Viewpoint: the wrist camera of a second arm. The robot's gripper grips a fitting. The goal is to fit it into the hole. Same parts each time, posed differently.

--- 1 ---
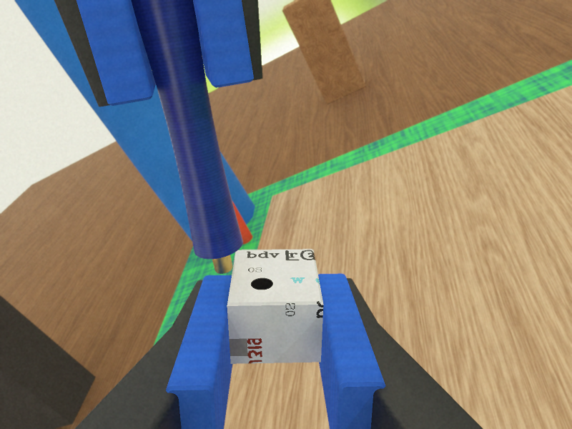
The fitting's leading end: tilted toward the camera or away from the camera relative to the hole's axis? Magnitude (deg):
away, 1°

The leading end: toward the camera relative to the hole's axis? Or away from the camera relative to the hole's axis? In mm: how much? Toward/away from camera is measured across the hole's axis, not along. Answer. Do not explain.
away, 7 mm
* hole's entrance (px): [261, 283]
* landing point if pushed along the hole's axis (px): [224, 270]
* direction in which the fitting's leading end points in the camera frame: [0.13, 0.89, 0.43]

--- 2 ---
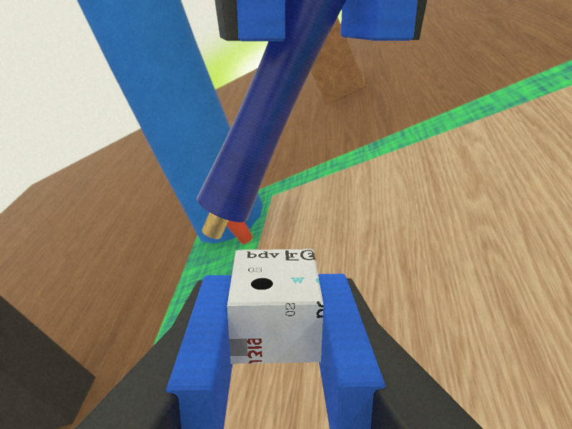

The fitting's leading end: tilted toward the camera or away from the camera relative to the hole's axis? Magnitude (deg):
toward, 2°
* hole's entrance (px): [261, 283]
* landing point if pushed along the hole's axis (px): [215, 285]
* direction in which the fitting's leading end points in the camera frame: [-0.42, 0.86, 0.28]

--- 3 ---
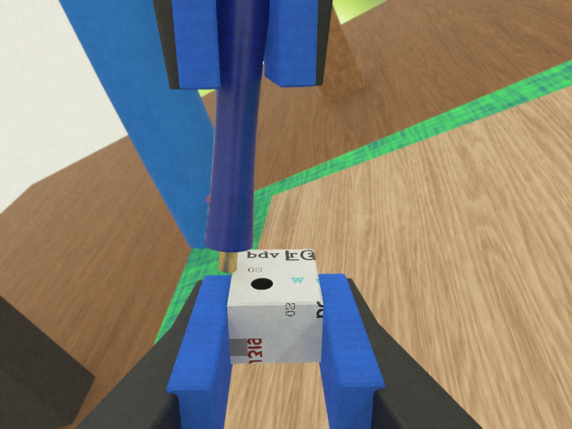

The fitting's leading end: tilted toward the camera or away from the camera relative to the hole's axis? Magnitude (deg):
toward, 9°

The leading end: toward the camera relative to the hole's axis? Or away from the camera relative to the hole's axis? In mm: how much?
away, 6 mm
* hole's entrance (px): [261, 283]
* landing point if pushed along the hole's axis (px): [227, 271]
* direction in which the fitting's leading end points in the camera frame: [-0.09, 0.97, 0.25]
